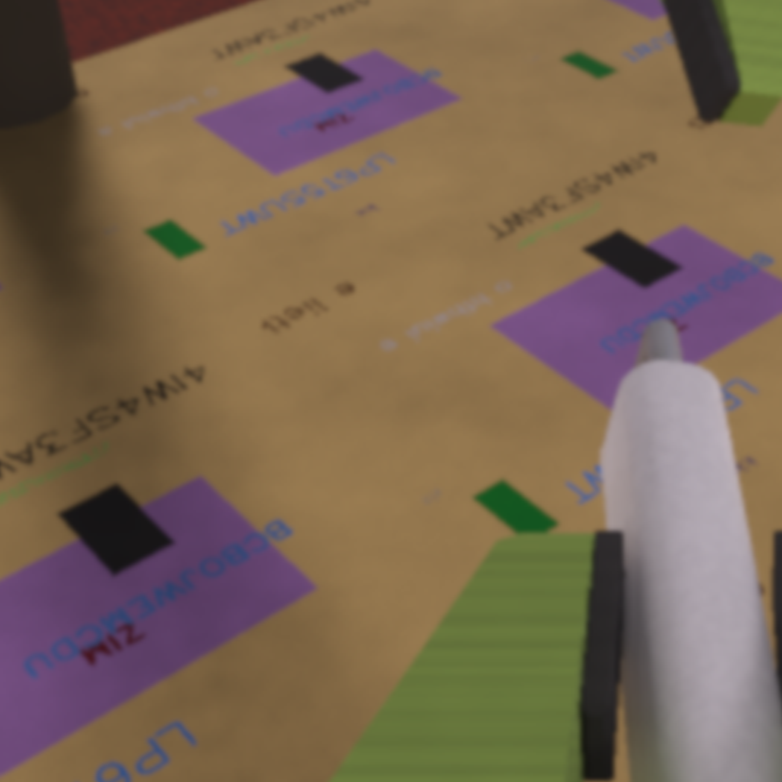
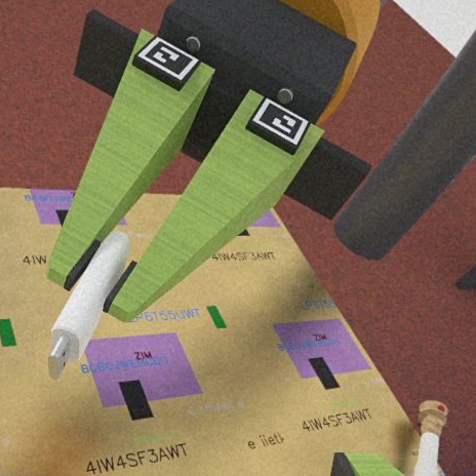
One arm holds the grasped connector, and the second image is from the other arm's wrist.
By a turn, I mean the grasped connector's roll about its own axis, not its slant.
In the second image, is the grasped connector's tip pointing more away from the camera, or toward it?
Toward

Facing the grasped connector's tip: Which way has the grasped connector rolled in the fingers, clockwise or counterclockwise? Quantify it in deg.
Counterclockwise, 14°

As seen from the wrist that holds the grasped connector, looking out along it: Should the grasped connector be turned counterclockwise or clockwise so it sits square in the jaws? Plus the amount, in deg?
Counterclockwise, 14°
